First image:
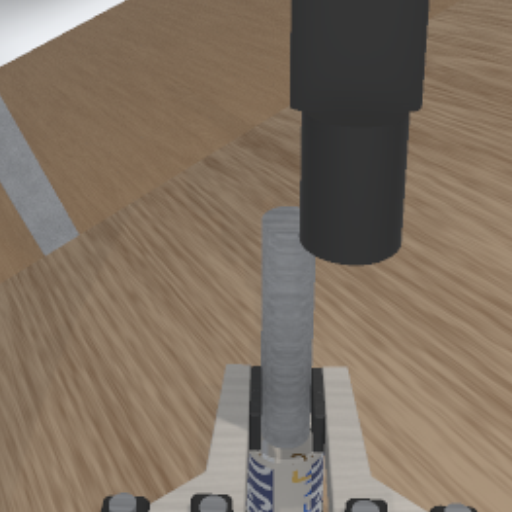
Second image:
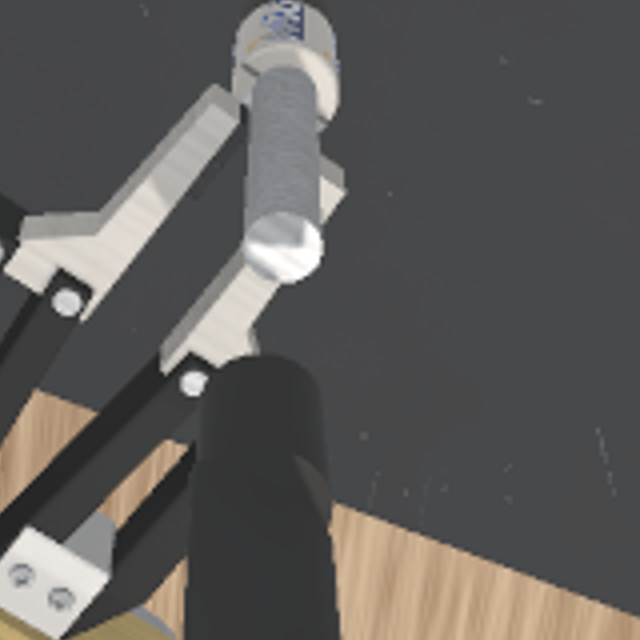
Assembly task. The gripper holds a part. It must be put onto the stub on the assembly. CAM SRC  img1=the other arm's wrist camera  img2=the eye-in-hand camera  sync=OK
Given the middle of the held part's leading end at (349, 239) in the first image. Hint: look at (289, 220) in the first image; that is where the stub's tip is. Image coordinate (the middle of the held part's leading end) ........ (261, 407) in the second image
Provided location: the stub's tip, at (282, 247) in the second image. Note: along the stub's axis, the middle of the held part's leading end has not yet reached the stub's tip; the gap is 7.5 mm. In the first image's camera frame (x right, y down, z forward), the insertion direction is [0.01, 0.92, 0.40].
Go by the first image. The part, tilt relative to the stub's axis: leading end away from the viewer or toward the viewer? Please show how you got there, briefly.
If it were straight, the part would be seen about 58° from end-on
It's seen about 61° from end-on
Its tail end leans 61 - 58 = 3° away from the viewer, so its leading end points toward the viewer
Answer: toward

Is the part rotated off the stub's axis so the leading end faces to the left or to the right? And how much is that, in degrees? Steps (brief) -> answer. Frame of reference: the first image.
Leading end at (349, 239)
30 mm back along its center line: (356, 72)
If it were straight, that would be at (358, 75)
The difference has a component of 1.5 px to the left
At about 6.43 px/mm, that's 1.5 / 6.43 = 0.2 mm
Its tail end leans asin(0.2 / 30) = 0° that way
Answer: 0°

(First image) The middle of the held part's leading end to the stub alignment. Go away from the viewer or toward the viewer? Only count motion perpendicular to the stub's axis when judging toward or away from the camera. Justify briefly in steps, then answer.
The first image: leading end at (349, 239), stub at (289, 220)
The second image: leading end at (261, 407), stub at (282, 247)
Let g be the gap along the axis, d the offset away from the first image's camera, and s the offset to the right in the first image
s ≈ 11.1 mm
In the first image it looks -3.0 mm out along the axis: 0.85 g + 0.52 d - 0.02 s = -3.0
In the second image it looks 21.8 mm out along the axis: 0.46 g - 0.69 d + 0.56 s = 21.8
Solving: g = 7.5 mm, d = -17.6 mm
Answer: away

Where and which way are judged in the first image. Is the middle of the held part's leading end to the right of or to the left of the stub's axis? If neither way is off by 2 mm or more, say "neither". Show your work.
Leading end at (349, 239), stub at (289, 220)
Gap along the axis ≈ 7.5 mm
Pushed straight on, it lands at (347, 276)
Its miss has a component of 60.3 px to the right
Scale that way ≈ 5.45 px/mm
Offset = 60.3 / 5.45 = 11.1 mm
Answer: right
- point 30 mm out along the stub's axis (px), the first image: (292, 76)
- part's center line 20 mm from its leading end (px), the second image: (262, 489)
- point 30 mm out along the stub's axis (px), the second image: (280, 364)
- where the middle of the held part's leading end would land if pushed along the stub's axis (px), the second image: (262, 378)
